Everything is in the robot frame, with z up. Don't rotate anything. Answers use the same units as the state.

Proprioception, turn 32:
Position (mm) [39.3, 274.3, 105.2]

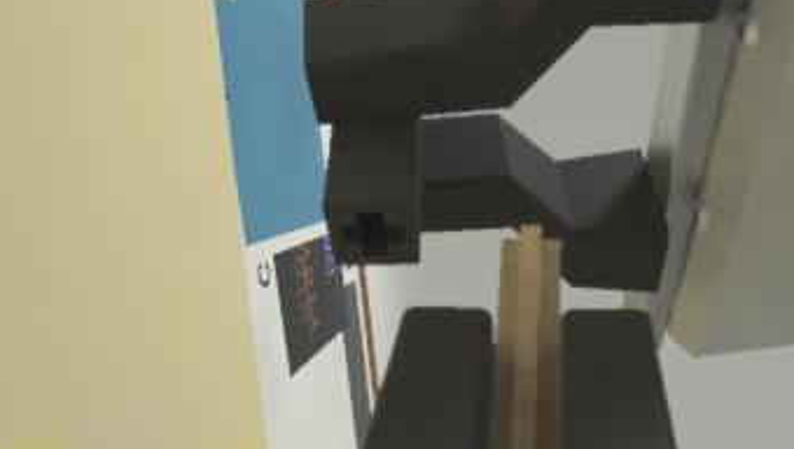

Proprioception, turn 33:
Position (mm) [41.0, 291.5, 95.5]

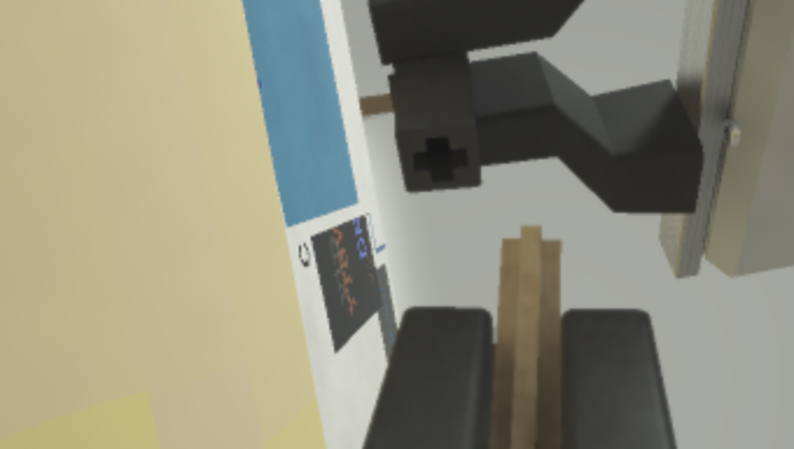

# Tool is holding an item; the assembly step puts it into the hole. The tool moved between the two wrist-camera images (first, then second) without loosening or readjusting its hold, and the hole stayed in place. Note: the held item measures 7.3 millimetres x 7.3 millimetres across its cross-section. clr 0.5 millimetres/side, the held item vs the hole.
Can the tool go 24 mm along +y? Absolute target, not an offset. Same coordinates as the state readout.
[41.0, 315.5, 95.5]
